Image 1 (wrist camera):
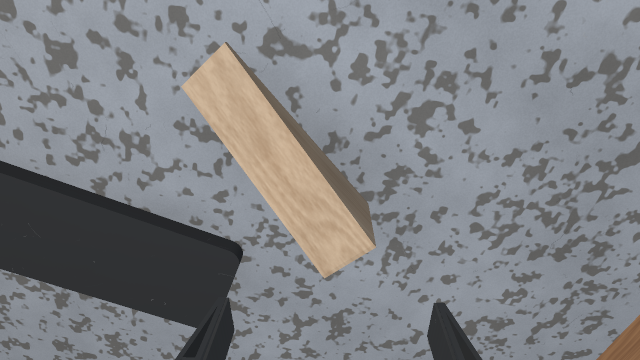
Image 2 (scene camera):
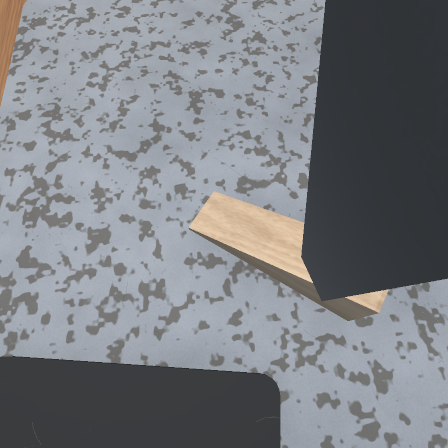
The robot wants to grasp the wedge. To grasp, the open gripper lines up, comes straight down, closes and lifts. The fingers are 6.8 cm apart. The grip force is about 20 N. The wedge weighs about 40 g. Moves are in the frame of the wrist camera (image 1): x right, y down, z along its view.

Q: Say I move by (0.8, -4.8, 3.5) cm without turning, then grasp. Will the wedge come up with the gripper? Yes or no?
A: No

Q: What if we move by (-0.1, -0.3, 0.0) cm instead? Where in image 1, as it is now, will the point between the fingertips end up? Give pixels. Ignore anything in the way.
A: (327, 307)
